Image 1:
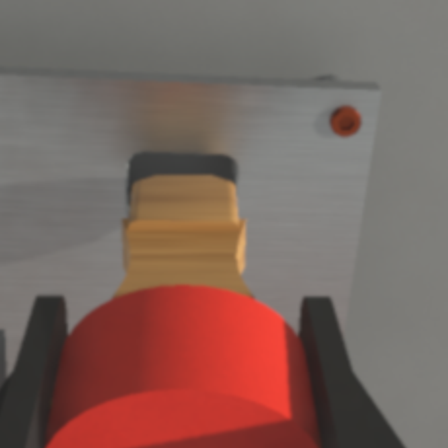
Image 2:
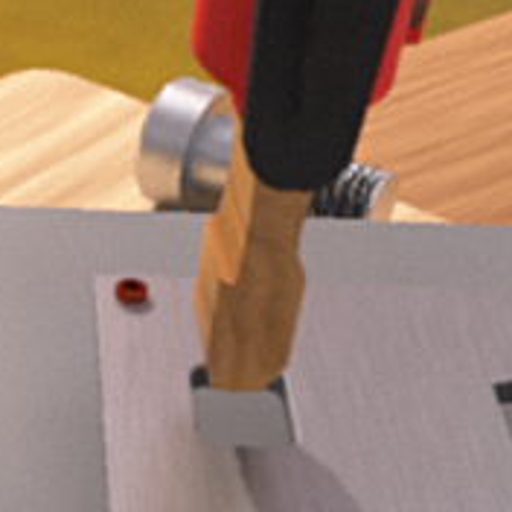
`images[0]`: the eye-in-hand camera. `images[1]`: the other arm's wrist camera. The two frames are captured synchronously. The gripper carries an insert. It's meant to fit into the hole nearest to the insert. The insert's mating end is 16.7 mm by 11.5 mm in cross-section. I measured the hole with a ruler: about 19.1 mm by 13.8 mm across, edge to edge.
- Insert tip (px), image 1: [183, 194]
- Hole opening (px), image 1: [181, 190]
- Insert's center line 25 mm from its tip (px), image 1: [183, 273]
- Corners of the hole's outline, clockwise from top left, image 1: [127, 152], [238, 156], [232, 227], [126, 223]
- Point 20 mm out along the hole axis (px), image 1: [183, 246]
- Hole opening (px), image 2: [243, 404]
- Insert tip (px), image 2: [232, 368]
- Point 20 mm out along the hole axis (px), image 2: [261, 282]
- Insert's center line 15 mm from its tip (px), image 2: [250, 277]
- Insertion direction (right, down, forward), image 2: [-0.06, 0.75, 0.66]
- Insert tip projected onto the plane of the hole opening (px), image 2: [228, 402]
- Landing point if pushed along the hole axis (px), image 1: [183, 179]
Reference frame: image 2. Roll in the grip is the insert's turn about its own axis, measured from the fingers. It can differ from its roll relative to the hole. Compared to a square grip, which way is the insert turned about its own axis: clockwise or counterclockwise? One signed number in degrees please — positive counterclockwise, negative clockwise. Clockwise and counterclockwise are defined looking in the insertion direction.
0
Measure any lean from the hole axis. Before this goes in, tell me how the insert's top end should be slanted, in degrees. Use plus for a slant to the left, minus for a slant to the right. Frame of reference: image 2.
+2°
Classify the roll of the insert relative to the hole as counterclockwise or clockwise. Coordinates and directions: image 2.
Counterclockwise
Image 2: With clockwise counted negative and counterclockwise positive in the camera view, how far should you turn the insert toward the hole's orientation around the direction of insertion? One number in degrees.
-3°
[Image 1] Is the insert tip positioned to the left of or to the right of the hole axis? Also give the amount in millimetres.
0.5 mm right
